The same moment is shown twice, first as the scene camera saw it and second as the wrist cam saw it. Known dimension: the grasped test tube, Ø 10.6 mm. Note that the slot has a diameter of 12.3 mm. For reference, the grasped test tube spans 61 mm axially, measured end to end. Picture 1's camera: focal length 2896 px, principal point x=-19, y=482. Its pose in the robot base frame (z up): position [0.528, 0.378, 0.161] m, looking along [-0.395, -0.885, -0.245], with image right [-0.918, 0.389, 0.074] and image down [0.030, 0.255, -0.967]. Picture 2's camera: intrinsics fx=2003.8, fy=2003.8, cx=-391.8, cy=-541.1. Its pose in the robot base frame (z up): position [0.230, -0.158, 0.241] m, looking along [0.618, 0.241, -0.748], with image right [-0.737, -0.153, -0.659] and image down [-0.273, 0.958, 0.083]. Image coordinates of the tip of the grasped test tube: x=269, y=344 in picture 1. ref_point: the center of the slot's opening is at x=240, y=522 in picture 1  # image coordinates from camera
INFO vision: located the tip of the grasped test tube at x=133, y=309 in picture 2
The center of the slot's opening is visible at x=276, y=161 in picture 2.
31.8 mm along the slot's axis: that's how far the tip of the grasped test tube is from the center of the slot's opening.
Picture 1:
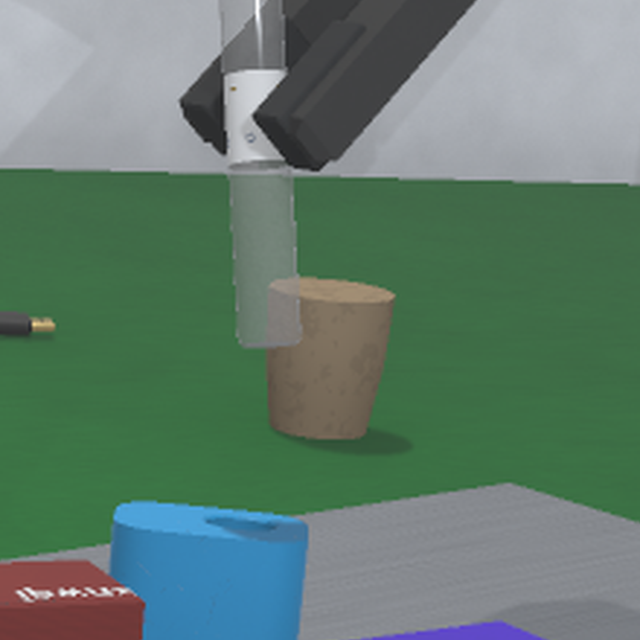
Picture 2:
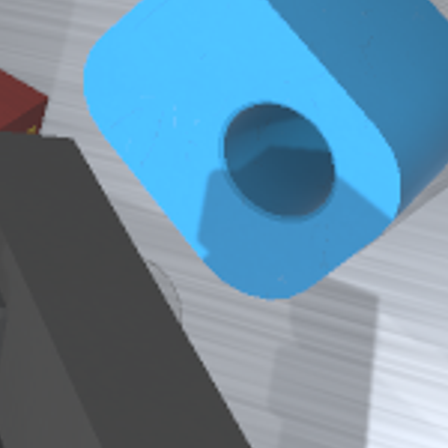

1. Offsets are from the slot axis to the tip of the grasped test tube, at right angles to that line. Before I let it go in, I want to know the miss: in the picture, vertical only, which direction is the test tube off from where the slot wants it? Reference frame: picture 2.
Down
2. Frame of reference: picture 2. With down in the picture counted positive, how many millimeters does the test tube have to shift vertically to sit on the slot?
-5.4 mm
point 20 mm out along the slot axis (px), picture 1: x=251, y=407
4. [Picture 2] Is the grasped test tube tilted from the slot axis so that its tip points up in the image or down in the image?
down
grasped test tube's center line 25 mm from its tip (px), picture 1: x=261, y=196
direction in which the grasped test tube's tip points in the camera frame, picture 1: [0.05, 1.00, -0.06]
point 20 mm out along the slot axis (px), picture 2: x=205, y=221
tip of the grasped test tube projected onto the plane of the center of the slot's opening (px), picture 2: x=253, y=204
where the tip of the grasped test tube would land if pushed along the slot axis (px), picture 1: x=251, y=529
